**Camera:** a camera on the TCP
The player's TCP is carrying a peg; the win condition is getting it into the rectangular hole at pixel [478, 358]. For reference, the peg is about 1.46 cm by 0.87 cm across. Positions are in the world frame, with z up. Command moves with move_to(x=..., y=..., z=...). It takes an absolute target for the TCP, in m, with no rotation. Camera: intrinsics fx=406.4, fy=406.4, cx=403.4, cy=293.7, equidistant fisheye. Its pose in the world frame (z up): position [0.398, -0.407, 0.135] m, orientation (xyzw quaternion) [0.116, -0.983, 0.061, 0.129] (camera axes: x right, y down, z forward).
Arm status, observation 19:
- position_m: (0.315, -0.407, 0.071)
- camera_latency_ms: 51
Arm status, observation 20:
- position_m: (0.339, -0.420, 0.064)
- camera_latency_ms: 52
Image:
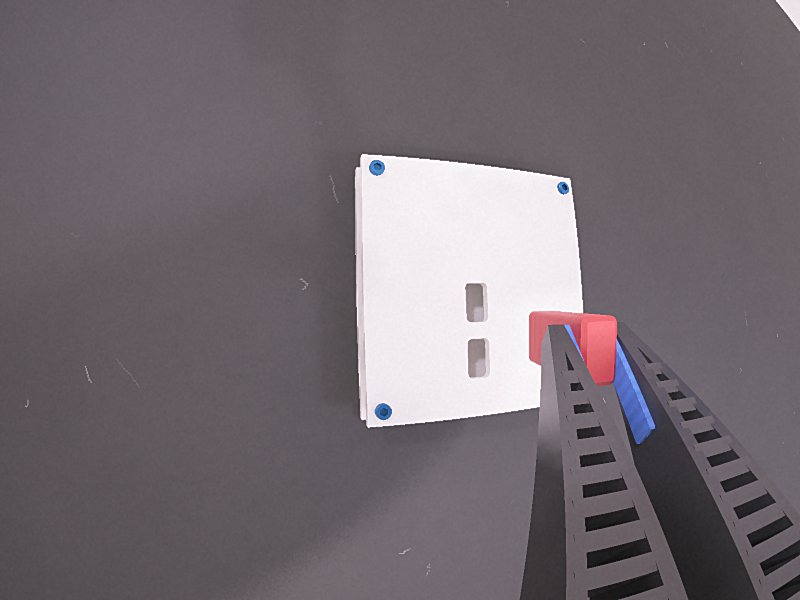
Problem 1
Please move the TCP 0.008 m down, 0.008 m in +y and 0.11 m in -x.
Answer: move_to(x=0.229, y=-0.412, z=0.056)
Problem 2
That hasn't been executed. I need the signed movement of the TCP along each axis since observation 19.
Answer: (0.024, -0.013, -0.007)
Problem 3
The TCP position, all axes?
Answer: (0.339, -0.420, 0.064)
